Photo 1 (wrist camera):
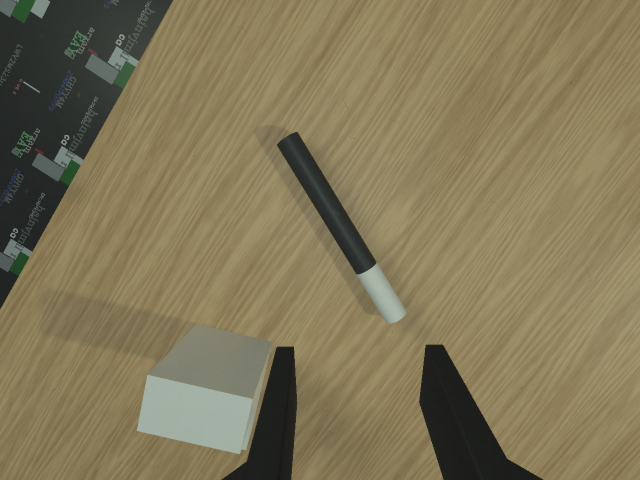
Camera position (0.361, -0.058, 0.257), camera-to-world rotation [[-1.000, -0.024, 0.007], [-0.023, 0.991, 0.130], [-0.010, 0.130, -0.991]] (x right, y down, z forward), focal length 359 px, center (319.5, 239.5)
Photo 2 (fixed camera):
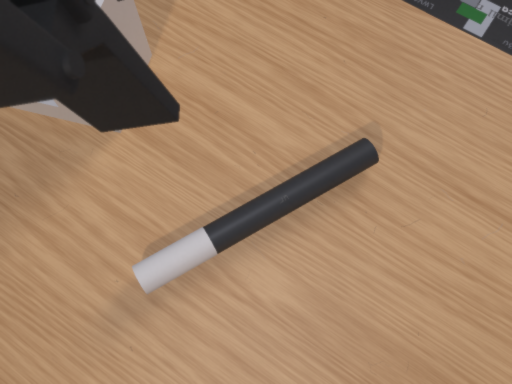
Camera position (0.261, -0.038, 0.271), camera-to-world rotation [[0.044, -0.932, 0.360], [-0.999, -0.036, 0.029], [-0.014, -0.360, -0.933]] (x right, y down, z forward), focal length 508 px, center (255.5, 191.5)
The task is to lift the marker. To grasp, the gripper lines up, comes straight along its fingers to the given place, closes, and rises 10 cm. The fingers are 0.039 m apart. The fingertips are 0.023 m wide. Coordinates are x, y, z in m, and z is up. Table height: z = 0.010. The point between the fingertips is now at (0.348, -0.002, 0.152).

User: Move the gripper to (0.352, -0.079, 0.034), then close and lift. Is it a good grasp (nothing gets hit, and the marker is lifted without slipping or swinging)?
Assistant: No

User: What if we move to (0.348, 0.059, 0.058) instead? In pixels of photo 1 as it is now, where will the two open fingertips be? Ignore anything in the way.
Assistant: (306, 392) and (372, 392)

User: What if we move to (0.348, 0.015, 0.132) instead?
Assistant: (299, 392) and (404, 391)

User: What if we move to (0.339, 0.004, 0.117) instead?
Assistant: (324, 348) and (420, 347)
